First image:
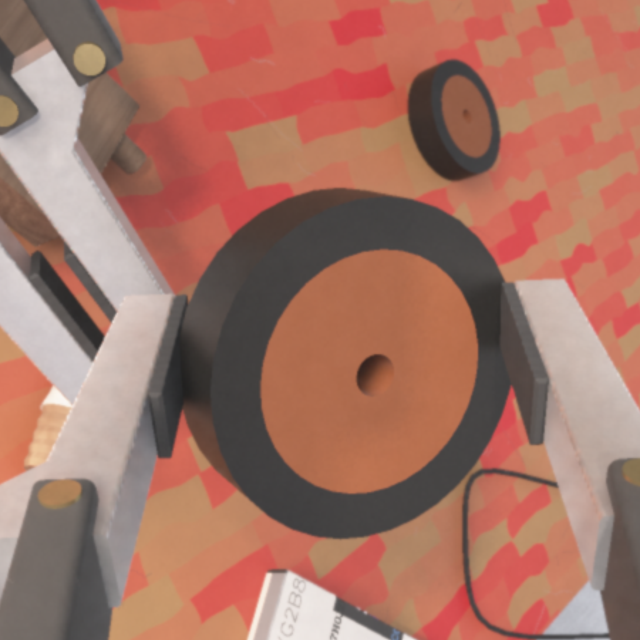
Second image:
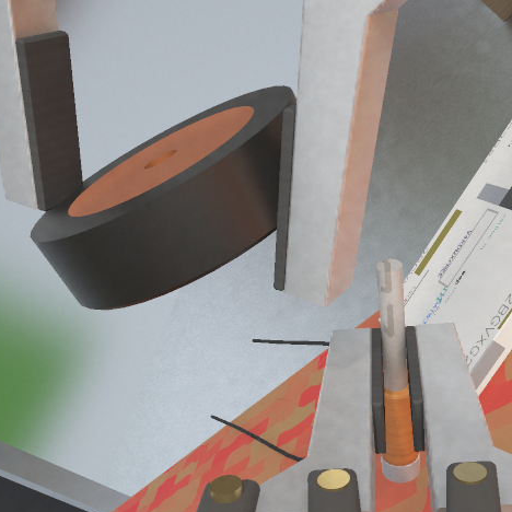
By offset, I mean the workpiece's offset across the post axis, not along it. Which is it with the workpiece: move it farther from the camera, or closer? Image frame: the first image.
Move it farther from the camera, 11.7 mm.

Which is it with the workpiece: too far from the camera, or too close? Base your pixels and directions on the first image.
Too close to the camera, 11.7 mm.

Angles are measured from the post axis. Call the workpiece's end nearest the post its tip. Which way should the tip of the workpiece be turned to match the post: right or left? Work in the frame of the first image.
Right

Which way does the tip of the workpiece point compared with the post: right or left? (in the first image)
Left

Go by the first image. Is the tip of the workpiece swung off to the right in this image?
No.

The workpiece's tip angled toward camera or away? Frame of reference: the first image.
away

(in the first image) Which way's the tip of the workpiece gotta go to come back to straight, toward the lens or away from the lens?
Toward

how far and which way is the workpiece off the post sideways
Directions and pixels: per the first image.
31.7 mm right
